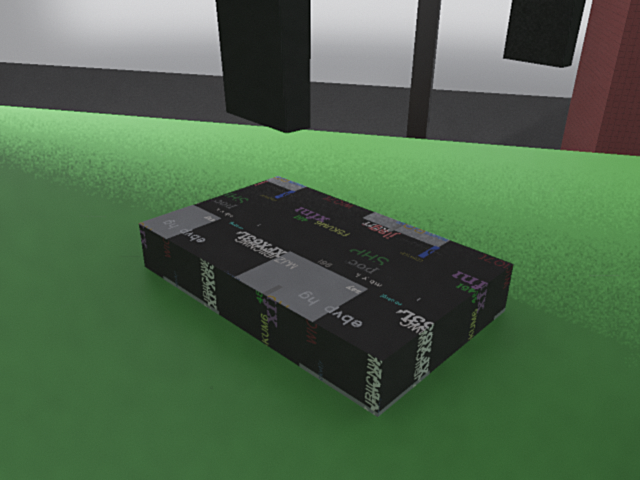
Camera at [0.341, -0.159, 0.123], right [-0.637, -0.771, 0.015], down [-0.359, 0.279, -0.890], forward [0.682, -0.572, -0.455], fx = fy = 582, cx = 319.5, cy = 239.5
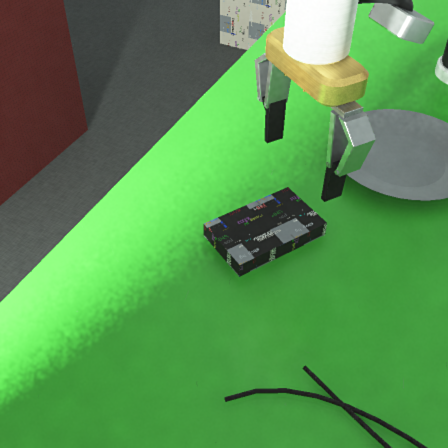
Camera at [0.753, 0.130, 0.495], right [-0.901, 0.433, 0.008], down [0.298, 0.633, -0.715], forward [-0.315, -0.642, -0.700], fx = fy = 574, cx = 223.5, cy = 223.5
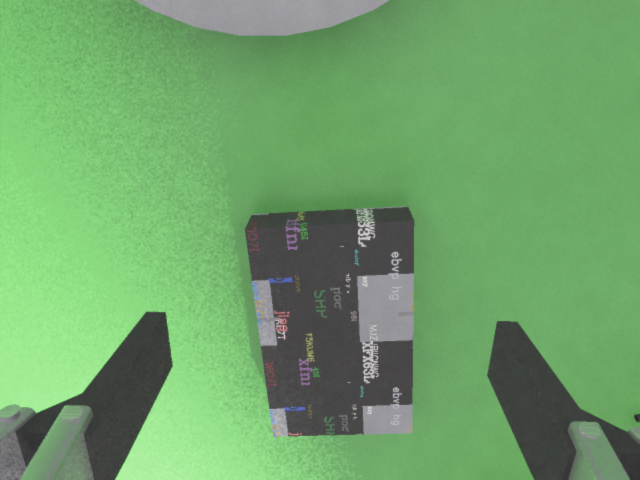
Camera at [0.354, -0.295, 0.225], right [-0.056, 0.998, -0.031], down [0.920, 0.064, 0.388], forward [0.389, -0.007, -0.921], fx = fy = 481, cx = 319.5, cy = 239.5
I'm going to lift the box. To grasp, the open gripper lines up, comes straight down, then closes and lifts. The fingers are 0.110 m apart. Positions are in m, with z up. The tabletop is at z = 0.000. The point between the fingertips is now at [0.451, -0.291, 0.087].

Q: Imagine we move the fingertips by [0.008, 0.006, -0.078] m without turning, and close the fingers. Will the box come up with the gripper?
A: Yes.
